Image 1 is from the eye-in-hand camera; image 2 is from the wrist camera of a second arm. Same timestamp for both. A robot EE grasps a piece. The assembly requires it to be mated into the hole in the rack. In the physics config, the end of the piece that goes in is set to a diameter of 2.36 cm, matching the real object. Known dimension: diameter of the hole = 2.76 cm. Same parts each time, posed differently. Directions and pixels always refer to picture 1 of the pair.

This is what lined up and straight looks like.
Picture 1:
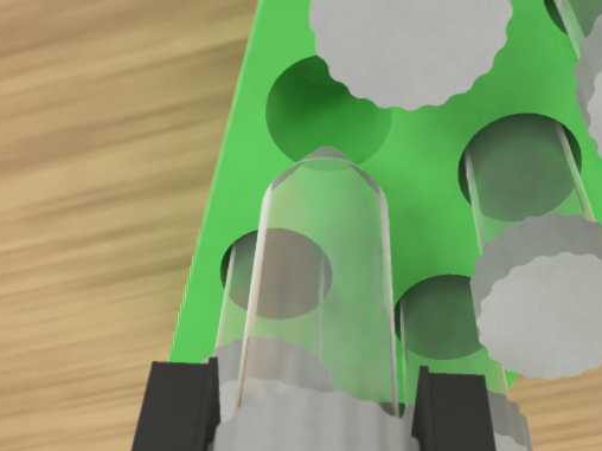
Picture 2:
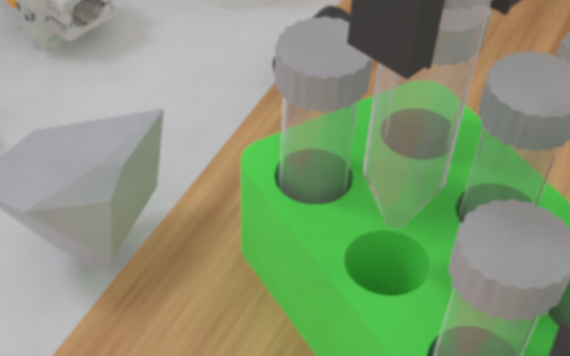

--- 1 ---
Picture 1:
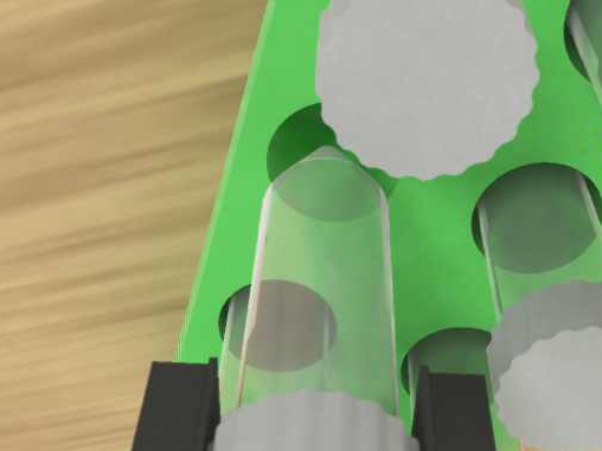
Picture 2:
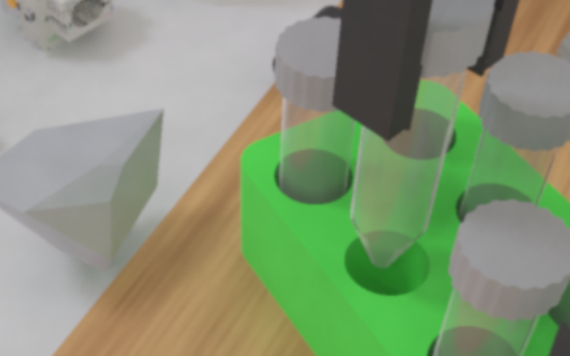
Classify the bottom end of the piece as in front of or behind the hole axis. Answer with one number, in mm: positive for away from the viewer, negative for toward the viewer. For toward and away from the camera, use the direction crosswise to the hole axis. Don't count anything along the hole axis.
-1.4
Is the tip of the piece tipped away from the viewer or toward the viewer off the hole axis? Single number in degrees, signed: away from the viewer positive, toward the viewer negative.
0
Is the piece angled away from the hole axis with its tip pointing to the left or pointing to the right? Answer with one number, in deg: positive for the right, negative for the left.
0
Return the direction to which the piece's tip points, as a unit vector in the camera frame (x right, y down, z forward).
[0.02, -0.65, 0.76]

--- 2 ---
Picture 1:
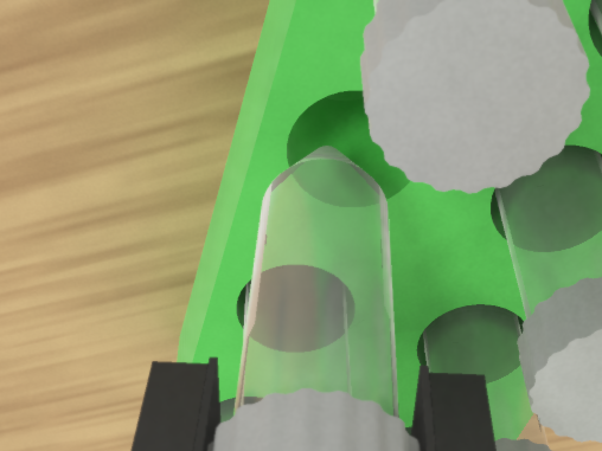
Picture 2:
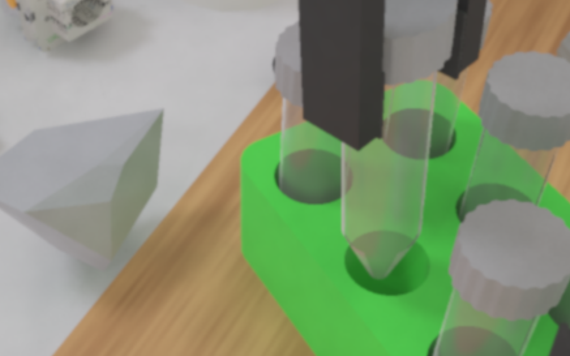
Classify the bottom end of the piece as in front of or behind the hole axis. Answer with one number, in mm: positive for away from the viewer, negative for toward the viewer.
0.7
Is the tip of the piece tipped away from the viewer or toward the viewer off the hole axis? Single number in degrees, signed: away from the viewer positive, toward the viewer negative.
4
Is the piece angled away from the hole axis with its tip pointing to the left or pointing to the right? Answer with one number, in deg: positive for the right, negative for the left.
2
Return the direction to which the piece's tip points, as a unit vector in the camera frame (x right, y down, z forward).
[0.02, -0.65, 0.76]
